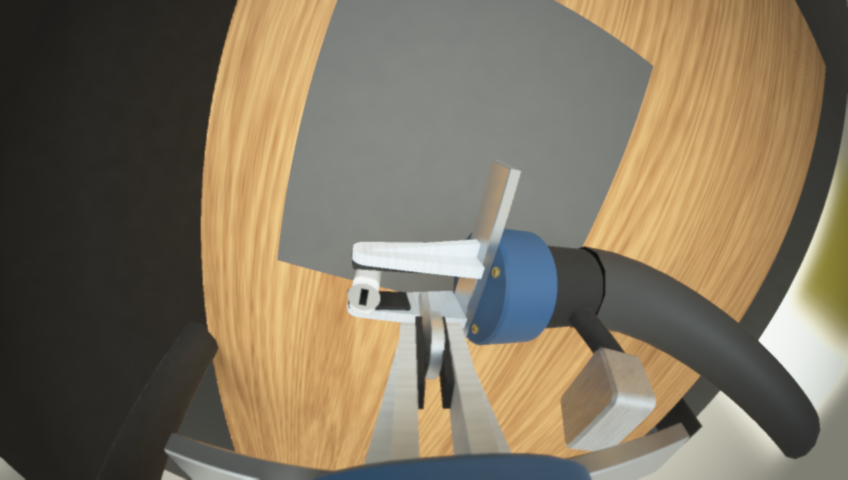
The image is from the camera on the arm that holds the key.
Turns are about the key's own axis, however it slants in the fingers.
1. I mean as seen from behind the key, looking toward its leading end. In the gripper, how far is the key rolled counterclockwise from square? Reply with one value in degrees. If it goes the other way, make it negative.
-6.8
